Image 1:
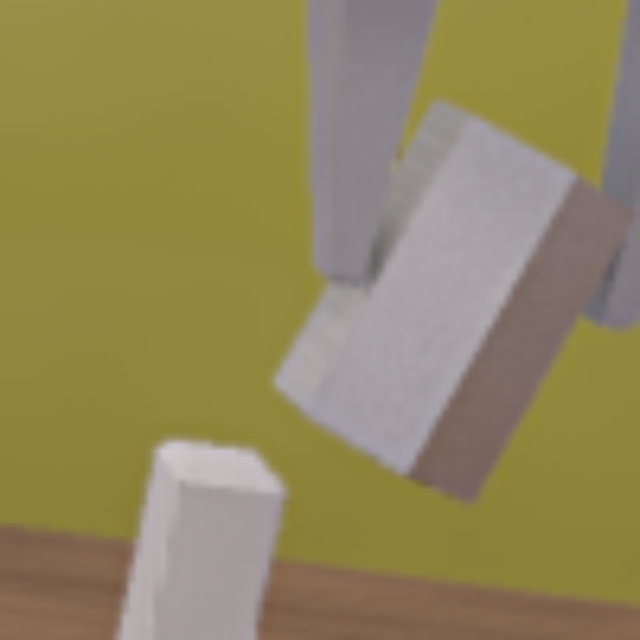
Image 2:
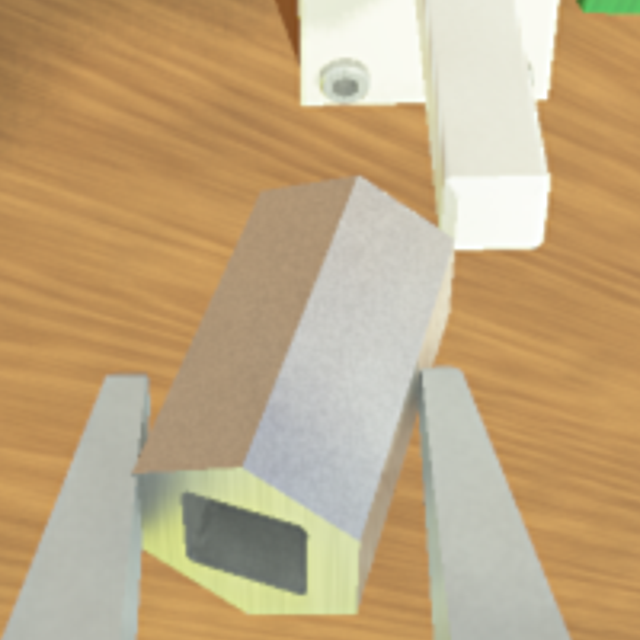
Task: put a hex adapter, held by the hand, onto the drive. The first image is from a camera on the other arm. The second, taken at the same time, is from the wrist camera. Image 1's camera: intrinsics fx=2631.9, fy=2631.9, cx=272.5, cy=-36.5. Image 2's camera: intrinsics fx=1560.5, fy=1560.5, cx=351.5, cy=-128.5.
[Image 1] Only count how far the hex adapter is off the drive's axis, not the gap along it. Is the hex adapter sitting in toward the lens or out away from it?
out
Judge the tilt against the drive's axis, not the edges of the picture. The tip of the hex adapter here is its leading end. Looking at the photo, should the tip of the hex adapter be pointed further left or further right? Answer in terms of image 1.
It should be pointed further right.
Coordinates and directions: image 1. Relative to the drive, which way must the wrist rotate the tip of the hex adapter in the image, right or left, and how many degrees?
Right, 18 degrees
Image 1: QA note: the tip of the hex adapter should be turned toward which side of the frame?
Right
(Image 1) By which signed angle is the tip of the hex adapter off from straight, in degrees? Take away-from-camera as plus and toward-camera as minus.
-7°
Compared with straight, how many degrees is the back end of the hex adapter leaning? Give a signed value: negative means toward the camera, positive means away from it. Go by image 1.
+7°
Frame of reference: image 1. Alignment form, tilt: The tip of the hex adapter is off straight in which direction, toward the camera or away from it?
The tip is off straight by 7° toward the camera.
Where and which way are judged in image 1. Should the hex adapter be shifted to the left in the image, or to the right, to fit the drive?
It should be shifted to the left.
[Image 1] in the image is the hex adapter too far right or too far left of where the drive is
too far right
